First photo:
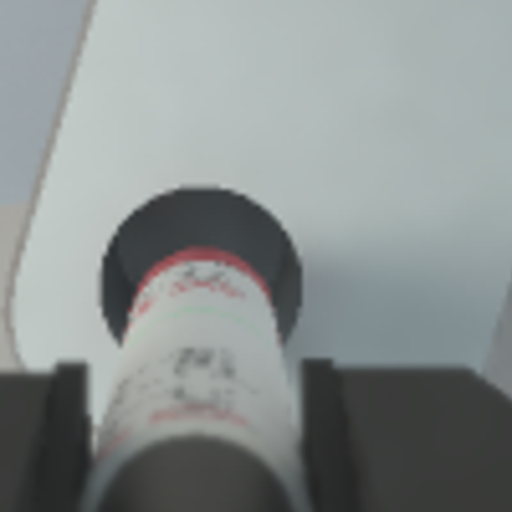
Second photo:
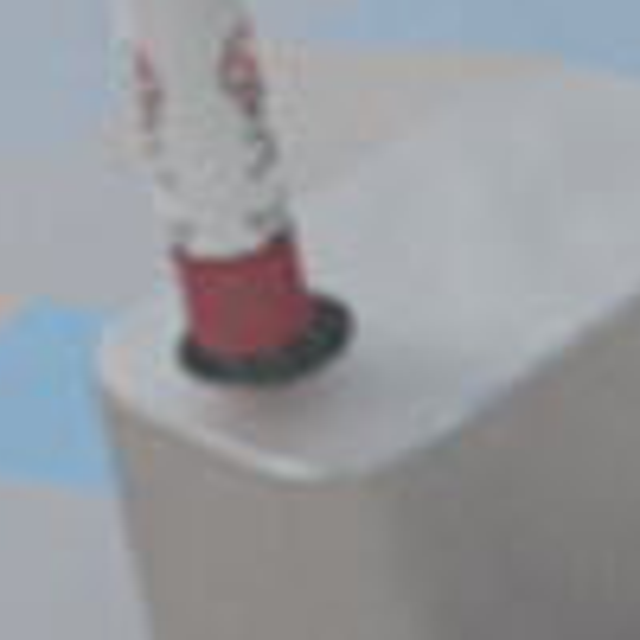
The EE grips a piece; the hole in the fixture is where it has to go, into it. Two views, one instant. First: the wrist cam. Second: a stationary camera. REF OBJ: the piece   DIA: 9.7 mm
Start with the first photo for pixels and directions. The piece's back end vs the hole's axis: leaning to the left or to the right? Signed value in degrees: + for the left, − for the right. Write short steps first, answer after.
Leading end at (203, 316)
50 mm back along its center line: (198, 433)
If it were straight, that would be at (204, 433)
The difference has a component of 5.3 px to the left
At about 19.93 px/mm, that's 5.3 / 19.93 = 0.3 mm
Its back end leans asin(0.3 / 50) = 0° that way
Final answer: 0
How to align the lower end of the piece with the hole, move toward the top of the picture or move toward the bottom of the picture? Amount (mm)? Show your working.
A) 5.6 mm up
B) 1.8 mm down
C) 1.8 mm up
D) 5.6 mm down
Leading end at (203, 316), hole at (201, 287)
Gap along the axis ≈ 2.1 mm
Pushed straight in, it lands at (203, 312)
Its miss has a component of 25.5 px toward the bottom of the picture
Scale that way ≈ 14.21 px/mm
Offset = 25.5 / 14.21 = 1.8 mm
Final answer: C
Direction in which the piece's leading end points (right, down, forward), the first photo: [0.05, -0.26, 0.97]
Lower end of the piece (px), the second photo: (251, 328)
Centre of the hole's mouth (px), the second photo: (266, 337)
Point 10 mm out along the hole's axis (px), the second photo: (243, 229)
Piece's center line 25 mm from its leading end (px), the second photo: (192, 51)
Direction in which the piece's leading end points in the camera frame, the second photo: [0.12, 0.85, 0.52]
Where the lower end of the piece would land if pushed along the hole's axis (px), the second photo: (256, 350)
